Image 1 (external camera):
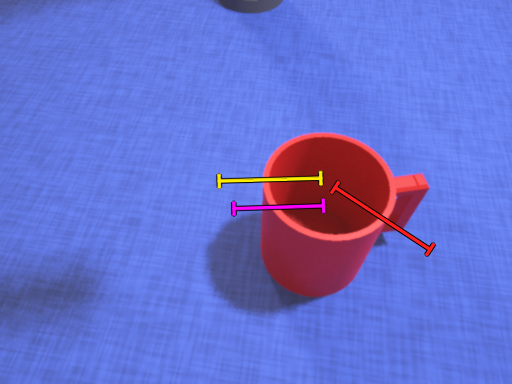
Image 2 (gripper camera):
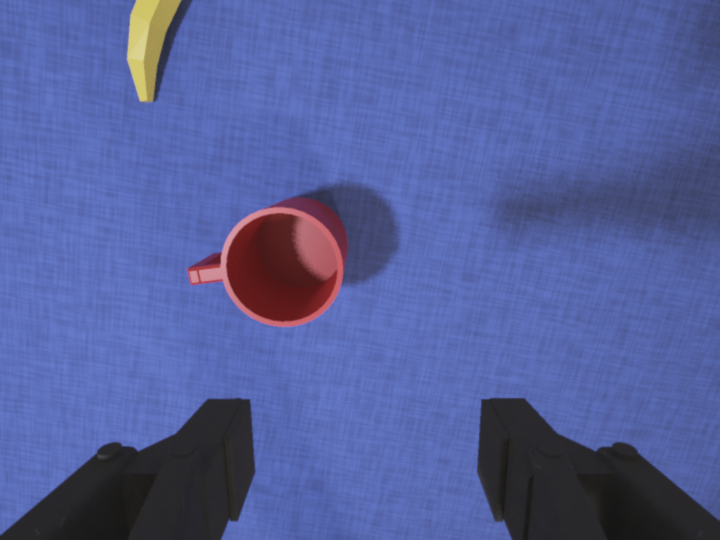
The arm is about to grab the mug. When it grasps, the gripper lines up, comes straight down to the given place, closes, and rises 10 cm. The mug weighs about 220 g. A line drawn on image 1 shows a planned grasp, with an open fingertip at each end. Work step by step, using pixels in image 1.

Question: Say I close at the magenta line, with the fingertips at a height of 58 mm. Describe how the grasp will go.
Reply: Open fingertips: (233, 208) and (323, 205)
Way in: clear.
The fingers overlap it by 31 mm from their tips.
Width at the pads: 6 mm
Once gripped, the pads press on it about 10° from head-on.
Weight: about 220 g
Center of mass: (325, 222), 43 mm horizontally from the middle of where it's gripped
The pads can hold that.
Answer: It's held firmly, and lifts cleanly.
